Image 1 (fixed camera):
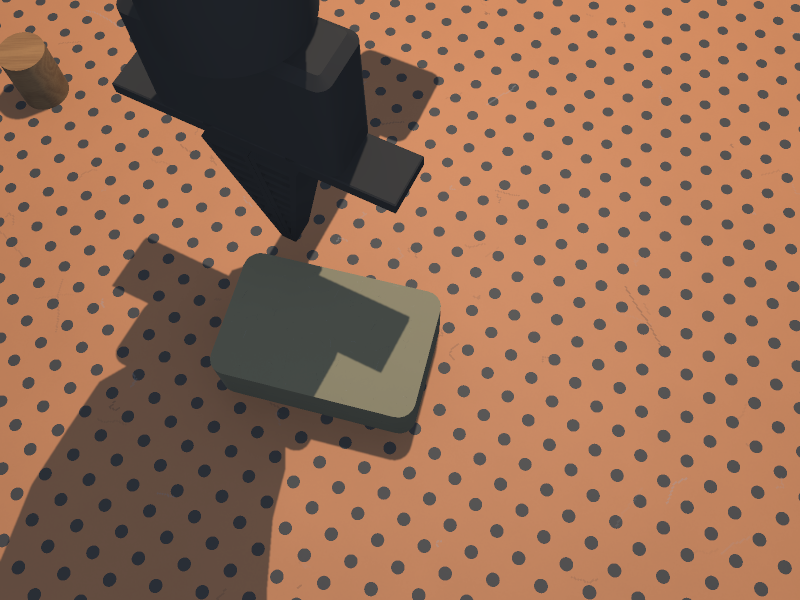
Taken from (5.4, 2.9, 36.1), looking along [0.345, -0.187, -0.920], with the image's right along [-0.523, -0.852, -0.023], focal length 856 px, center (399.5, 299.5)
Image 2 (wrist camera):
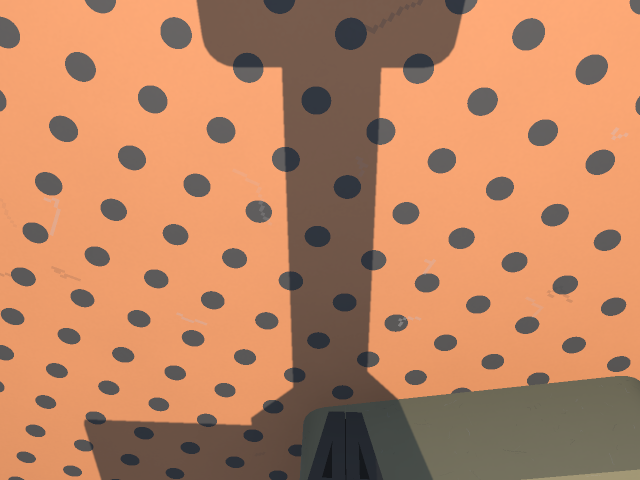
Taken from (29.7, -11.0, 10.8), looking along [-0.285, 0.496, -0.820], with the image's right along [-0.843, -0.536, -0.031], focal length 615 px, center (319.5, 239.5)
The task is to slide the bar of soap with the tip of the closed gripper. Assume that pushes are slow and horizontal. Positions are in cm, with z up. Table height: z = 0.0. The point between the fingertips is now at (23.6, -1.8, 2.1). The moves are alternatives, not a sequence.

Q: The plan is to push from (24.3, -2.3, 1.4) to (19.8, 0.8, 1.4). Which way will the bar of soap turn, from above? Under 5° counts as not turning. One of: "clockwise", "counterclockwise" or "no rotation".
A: counterclockwise

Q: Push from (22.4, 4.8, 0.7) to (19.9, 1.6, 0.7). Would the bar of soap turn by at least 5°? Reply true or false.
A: false

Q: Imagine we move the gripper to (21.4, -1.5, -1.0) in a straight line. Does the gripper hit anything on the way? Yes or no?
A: Yes

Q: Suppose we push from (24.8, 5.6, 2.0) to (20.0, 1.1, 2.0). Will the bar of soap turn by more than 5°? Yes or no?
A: No

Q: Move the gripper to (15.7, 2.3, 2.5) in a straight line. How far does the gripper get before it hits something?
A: About 1.2 cm

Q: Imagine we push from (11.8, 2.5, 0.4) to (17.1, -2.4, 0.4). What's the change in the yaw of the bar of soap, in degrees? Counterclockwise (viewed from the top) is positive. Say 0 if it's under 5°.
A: 35
